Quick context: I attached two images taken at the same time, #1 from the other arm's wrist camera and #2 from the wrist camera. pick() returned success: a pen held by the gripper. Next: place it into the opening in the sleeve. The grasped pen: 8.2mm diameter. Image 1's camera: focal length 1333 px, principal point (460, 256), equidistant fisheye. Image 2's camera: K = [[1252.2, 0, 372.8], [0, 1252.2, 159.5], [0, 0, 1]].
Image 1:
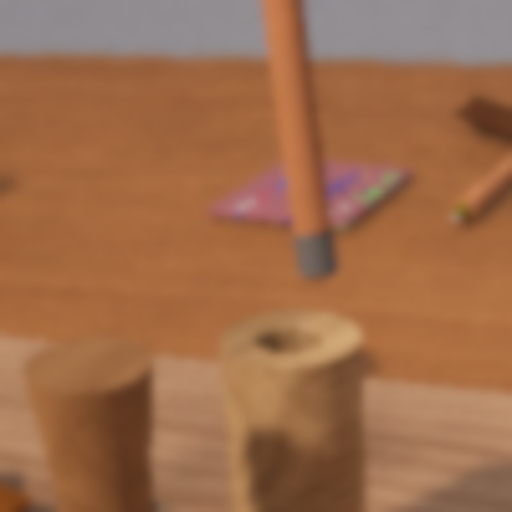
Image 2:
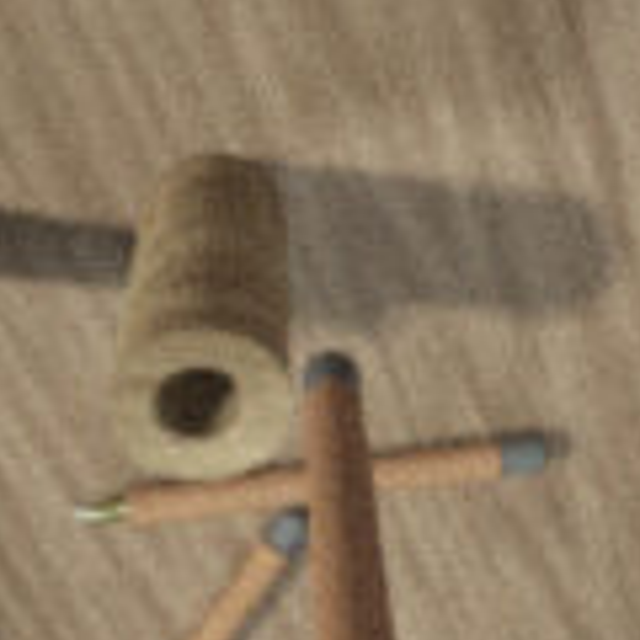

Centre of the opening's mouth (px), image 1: (290, 337)
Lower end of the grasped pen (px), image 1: (319, 275)
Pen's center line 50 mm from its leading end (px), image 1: (287, 35)
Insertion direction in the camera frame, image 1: [0.00, 0.94, 0.35]
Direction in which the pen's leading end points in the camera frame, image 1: [0.10, 0.95, 0.28]
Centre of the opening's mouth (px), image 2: (200, 406)
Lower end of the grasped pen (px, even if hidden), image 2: (330, 372)
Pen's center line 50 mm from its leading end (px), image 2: (350, 590)
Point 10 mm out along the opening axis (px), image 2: (197, 448)
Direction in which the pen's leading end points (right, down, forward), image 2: [-0.08, -0.30, 0.95]
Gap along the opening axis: 5.0 mm
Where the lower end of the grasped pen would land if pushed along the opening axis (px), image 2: (328, 353)
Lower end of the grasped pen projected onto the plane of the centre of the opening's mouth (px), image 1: (319, 297)
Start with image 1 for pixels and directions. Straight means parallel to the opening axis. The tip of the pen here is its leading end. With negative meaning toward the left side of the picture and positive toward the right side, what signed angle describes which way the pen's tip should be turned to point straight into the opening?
-5°
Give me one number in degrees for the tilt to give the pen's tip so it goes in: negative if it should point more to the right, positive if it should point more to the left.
+5°
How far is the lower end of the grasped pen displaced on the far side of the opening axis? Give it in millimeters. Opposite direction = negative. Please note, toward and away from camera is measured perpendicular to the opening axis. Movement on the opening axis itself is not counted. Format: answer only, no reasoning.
+20.0
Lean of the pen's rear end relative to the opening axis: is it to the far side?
Yes
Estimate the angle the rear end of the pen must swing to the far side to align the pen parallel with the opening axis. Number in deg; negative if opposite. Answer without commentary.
-4
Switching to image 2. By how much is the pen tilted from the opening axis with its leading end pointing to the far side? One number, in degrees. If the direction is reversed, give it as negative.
+7
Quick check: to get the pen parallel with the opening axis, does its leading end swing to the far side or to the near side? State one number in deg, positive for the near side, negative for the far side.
+7
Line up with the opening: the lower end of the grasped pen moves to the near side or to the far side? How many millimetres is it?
Far side, 9.2 mm
